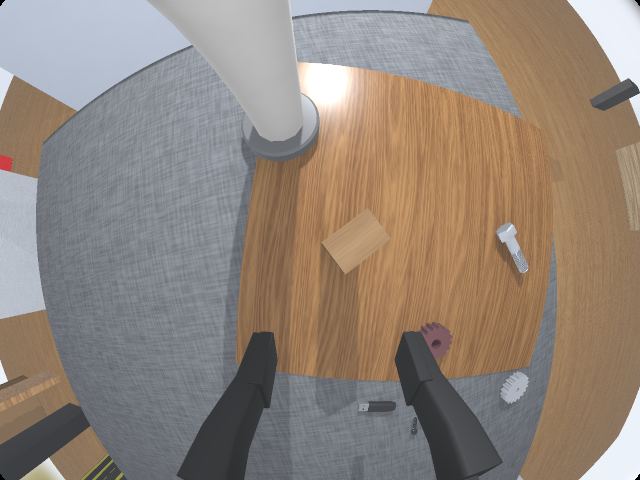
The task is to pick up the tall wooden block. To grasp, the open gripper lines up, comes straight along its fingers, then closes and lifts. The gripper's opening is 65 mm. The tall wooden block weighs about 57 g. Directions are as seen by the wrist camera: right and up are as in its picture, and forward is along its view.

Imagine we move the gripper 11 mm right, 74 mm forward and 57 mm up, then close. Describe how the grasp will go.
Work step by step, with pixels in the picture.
Open fingertips: (305, 238) and (386, 240)
Their height above the table: 72 mm
Way in: clear.
The fingers overlap it by 59 mm from their tips.
Width at the pads: 39 mm
Once gripped, the pads press on it head-on.
Weight: about 57 g
Center of mass: (345, 242)
The pads can hold that.
Answer: It's held firmly, and lifts cleanly.

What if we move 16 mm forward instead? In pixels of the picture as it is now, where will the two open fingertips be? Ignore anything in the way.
(280, 335) and (390, 335)

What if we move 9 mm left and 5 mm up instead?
(258, 337) and (382, 339)

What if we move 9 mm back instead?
(272, 354) and (403, 353)

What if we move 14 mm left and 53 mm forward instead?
(268, 316) and (357, 318)

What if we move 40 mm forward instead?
(286, 322) and (380, 322)

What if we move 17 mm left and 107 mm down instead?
(263, 467) and (354, 470)

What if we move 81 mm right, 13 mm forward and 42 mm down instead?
(409, 391) and (488, 375)

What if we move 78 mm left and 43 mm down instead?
(167, 389) and (259, 408)
